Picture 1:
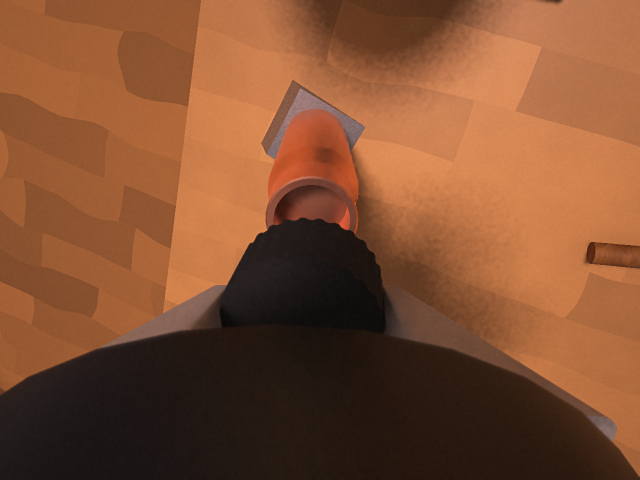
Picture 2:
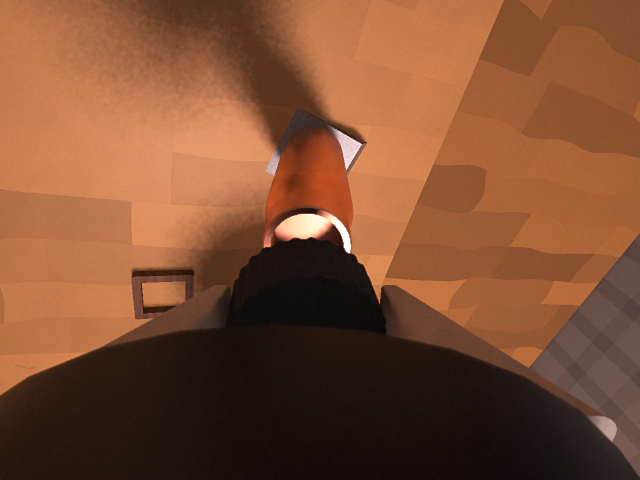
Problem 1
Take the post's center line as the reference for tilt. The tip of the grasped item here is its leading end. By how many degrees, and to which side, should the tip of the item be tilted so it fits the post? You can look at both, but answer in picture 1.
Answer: 6° to the left
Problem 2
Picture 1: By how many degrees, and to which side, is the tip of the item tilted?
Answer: 6° to the right
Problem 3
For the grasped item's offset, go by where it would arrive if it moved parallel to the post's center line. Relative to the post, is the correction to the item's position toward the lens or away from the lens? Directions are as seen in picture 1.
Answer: Toward the lens
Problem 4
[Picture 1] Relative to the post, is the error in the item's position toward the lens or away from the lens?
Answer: Away from the lens
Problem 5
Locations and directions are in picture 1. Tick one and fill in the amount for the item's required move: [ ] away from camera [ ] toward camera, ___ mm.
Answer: Toward camera, 2 mm
